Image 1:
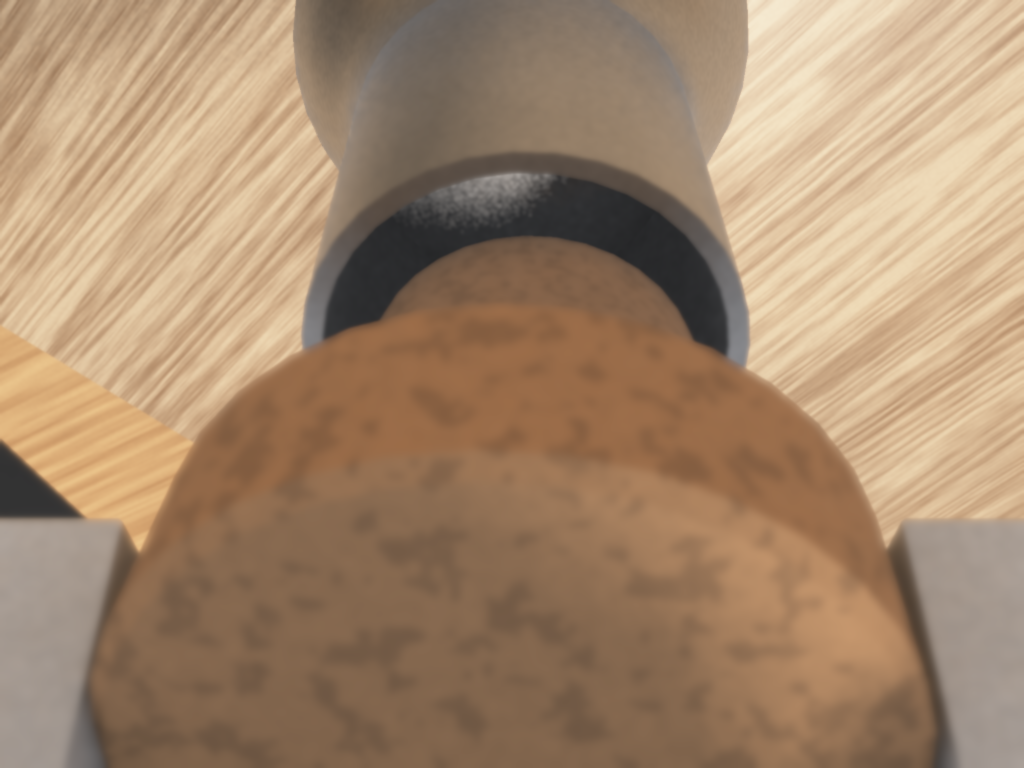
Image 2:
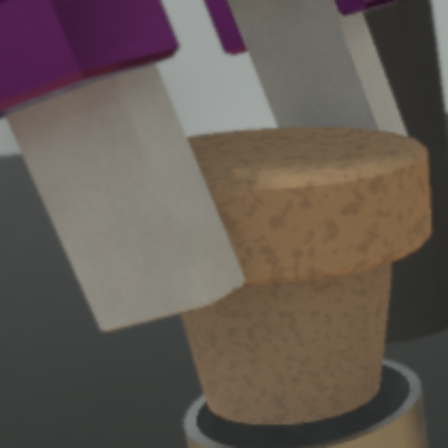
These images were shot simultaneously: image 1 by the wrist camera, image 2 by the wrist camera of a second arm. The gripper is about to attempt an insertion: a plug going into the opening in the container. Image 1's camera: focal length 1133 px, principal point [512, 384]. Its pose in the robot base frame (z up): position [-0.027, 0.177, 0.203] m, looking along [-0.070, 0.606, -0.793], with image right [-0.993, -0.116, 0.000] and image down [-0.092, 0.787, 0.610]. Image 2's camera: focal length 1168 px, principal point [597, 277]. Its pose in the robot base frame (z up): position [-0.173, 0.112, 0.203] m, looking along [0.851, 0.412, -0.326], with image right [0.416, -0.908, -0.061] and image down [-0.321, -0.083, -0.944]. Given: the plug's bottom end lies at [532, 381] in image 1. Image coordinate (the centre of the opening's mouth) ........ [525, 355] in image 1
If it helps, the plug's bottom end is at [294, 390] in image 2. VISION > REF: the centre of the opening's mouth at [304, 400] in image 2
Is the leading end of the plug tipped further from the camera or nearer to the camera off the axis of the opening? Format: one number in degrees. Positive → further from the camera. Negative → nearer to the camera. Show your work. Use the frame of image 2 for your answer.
If it were straight, the plug would be seen about 67° from end-on
It's seen about 69° from end-on
Its back end leans 69 - 67 = 2° further from the camera, so its leading end points nearer to the camera
Answer: -2
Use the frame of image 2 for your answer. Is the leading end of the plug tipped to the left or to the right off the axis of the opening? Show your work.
Leading end at [294, 390]
30 mm back along its center line: [279, 213]
If it were straight, that would be at [266, 215]
The difference has a component of 12.6 px to the right
At about 6.6 px/mm, that's 12.6 / 6.6 = 1.9 mm
Its back end leans asin(1.9 / 30) = 4° that way, so its leading end points to the left
Answer: left
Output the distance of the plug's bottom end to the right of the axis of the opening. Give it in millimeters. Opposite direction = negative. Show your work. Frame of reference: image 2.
Leading end at [294, 390], opening at [304, 400]
Gap along the axis ≈ 2.0 mm
Pushed straight in, it lands at [296, 401]
Its miss has a component of 8.5 px to the left
Scale that way ≈ 6.26 px/mm
Offset = 8.5 / 6.26 = 1.4 mm
Answer: -1.4
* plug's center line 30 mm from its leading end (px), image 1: [514, 653]
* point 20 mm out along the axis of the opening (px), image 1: [528, 520]
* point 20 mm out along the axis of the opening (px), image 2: [287, 286]
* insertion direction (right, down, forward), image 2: [0.06, 0.94, 0.33]
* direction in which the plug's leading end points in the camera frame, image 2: [0.01, 0.96, 0.29]
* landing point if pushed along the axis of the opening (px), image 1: [532, 367]
